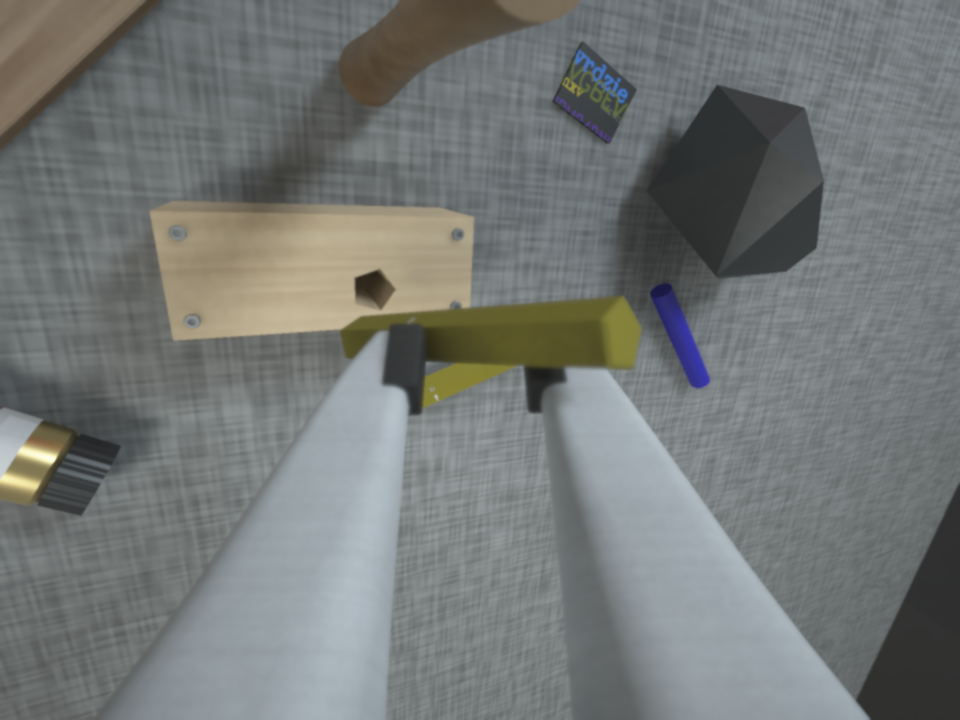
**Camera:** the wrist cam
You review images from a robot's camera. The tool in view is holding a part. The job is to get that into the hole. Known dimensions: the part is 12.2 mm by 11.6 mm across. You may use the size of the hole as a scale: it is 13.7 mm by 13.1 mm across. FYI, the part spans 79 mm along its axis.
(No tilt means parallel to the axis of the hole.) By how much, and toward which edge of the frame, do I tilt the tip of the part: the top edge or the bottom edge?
14° toward the top edge
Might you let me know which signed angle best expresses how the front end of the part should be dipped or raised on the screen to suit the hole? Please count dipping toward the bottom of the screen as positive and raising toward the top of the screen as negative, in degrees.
-14°
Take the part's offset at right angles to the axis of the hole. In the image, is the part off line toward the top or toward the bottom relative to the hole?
Toward the bottom
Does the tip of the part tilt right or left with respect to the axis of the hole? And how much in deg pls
Left, 24°
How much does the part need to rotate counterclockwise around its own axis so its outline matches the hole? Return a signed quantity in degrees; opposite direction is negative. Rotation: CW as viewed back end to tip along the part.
-6
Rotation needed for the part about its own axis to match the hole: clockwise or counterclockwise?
Clockwise
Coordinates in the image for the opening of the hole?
(373, 290)
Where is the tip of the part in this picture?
(358, 339)
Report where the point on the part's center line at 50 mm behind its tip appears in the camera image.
(492, 338)
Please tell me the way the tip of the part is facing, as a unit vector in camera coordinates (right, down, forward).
[-0.71, -0.01, 0.70]
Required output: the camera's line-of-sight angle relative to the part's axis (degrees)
31°
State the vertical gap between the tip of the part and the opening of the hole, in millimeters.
27 mm
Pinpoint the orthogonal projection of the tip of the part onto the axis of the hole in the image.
(392, 312)
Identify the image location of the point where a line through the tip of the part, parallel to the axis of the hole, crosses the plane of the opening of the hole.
(344, 313)
